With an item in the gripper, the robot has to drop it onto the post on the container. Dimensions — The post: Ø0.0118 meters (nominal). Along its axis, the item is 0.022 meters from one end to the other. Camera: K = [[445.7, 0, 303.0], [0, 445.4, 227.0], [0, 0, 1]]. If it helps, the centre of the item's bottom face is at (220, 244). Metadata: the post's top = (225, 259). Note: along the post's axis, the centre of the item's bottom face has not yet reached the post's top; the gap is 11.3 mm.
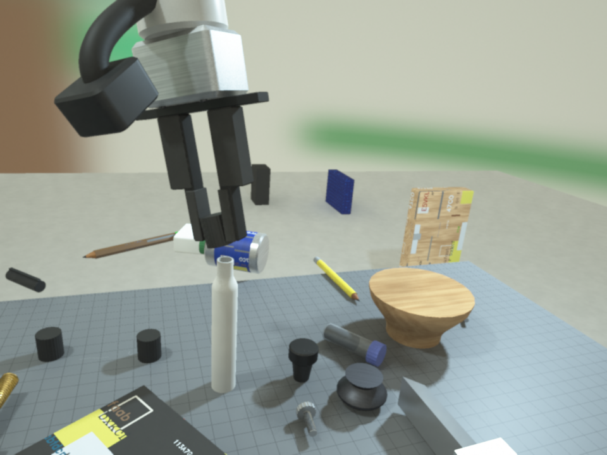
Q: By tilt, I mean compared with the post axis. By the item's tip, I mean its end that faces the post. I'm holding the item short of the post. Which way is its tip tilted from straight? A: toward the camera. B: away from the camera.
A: A
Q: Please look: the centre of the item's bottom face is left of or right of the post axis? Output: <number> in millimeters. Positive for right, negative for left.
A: -3.3
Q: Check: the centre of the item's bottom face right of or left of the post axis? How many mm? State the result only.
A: left, 3.3 mm
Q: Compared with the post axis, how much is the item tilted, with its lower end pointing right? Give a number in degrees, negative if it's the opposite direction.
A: 14
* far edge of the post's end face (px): (225, 256)
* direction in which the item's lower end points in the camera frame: [0.20, 0.96, 0.18]
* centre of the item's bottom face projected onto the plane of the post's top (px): (220, 259)
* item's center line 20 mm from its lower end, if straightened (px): (220, 217)
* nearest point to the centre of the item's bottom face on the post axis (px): (225, 244)
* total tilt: 19 degrees
